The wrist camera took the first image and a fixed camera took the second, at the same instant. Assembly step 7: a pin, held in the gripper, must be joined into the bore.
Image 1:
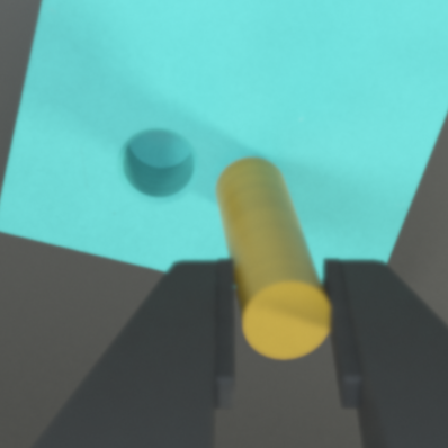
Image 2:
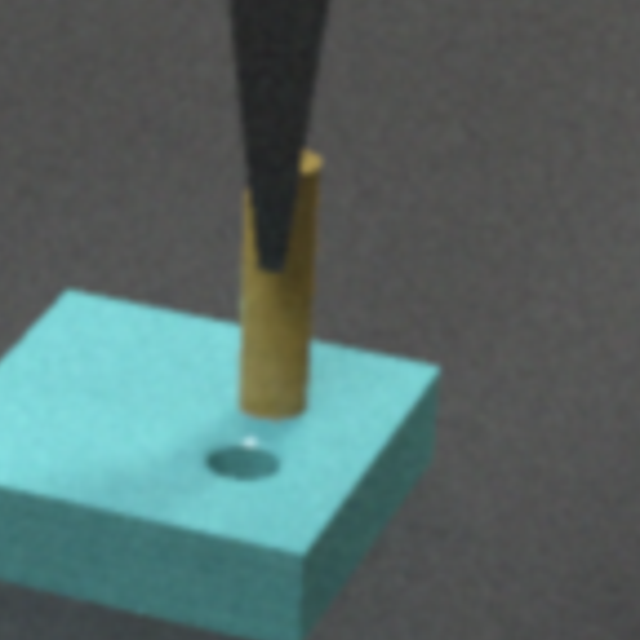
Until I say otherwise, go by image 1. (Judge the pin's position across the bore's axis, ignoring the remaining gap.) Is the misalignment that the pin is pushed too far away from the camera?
Yes
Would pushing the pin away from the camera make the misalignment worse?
Yes
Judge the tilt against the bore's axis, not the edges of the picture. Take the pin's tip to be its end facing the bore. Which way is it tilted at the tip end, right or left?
left
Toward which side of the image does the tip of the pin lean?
Left
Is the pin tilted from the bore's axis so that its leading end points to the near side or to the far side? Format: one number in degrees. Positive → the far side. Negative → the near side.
0
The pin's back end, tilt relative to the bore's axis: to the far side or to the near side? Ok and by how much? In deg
0°
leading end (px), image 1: (250, 189)
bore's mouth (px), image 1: (158, 166)
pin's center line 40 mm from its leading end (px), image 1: (283, 305)
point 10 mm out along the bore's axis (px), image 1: (155, 190)
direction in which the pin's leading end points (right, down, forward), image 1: [-0.12, -0.46, 0.88]
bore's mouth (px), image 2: (243, 459)
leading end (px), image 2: (272, 405)
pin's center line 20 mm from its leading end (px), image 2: (277, 296)
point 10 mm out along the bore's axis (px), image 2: (246, 406)
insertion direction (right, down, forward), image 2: [0.00, 0.89, 0.46]
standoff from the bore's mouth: 1.9 mm
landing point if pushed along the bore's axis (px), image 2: (272, 415)
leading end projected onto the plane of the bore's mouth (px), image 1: (250, 185)
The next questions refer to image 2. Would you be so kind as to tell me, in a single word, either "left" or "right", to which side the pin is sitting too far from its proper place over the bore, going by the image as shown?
right
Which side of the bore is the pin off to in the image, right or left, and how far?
Right, 4.4 mm
